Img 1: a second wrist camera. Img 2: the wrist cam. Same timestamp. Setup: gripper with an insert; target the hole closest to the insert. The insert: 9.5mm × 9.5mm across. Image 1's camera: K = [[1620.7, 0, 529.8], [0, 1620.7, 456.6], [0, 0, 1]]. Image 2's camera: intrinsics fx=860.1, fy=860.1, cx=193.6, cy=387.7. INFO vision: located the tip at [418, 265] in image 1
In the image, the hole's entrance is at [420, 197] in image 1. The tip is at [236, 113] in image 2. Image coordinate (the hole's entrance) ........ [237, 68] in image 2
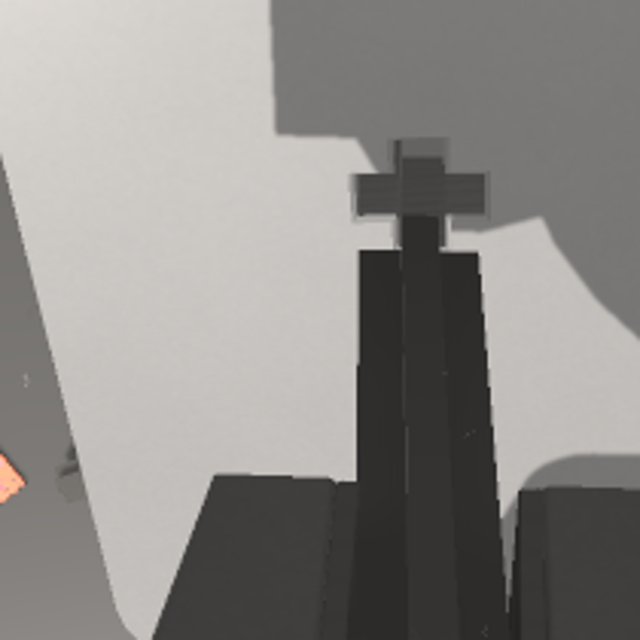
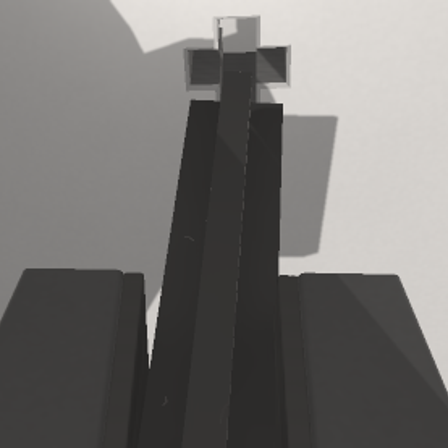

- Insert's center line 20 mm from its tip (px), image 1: [424, 432]
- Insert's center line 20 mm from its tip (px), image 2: [225, 239]
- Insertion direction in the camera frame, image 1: [-0.03, -0.69, 0.72]
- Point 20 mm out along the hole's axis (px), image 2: [234, 173]
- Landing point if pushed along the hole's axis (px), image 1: [420, 197]
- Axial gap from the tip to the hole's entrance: 9 mm
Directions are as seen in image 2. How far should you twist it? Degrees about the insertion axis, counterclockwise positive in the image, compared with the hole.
+3
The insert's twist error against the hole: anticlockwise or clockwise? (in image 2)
The twist error is clockwise.
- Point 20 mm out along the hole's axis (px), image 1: [416, 351]
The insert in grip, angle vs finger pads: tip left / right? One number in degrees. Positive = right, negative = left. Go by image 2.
3
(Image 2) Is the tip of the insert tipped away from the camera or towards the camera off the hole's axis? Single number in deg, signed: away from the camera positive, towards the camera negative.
-1
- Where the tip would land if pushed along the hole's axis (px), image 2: [237, 68]
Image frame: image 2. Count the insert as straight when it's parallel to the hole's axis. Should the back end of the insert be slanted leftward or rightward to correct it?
It should be slanted rightward.
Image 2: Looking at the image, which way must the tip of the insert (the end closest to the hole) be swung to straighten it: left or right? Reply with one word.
left
